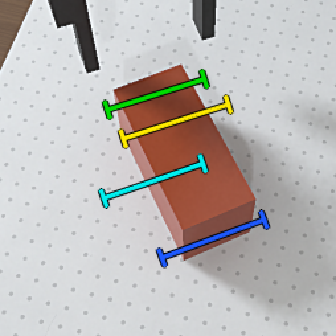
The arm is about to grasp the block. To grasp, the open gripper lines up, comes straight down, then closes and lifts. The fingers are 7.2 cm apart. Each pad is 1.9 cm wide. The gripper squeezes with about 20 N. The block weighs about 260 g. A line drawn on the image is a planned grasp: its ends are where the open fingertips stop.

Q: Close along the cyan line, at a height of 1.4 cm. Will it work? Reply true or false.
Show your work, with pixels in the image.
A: Open fingertips: (103, 198) and (202, 163)
Way in: a finger hits the block at (220, 142).
Answer: false
